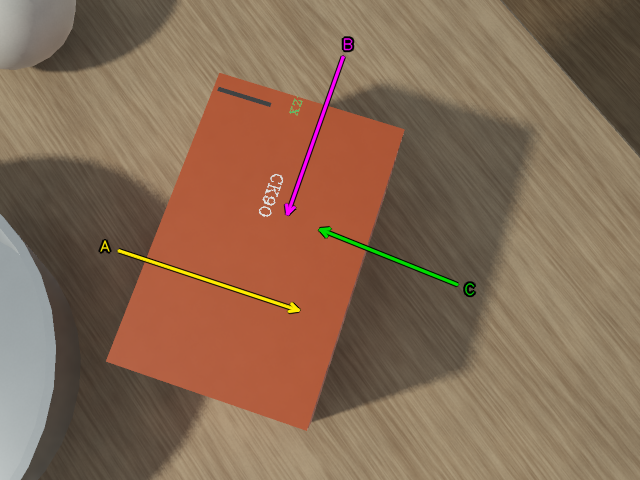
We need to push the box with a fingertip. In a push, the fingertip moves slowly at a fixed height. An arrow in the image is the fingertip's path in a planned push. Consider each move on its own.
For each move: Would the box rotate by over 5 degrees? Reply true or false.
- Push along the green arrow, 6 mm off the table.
true
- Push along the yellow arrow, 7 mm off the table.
true
